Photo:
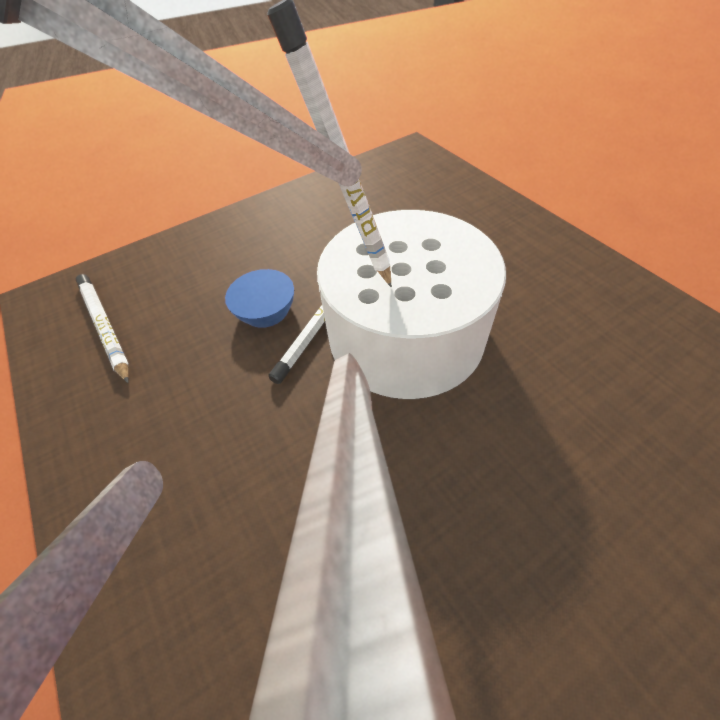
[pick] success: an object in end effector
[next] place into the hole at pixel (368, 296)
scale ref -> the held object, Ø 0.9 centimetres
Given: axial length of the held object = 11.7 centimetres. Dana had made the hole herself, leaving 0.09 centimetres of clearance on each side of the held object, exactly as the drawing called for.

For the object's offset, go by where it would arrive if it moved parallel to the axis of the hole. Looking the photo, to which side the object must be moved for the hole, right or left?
Left
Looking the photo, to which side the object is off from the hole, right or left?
Right
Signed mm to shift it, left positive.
11.5 mm
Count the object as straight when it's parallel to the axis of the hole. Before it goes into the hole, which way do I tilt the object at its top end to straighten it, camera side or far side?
Camera side
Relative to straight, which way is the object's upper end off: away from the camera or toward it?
Its upper end is off away from the camera.
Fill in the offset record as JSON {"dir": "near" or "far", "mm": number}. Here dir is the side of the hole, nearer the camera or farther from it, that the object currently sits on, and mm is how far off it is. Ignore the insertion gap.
{"dir": "far", "mm": 5.6}
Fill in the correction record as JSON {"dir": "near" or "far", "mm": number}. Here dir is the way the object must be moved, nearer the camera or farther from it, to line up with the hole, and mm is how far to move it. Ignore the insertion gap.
{"dir": "near", "mm": 5.6}
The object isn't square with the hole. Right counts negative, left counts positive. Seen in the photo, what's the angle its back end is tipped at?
17°
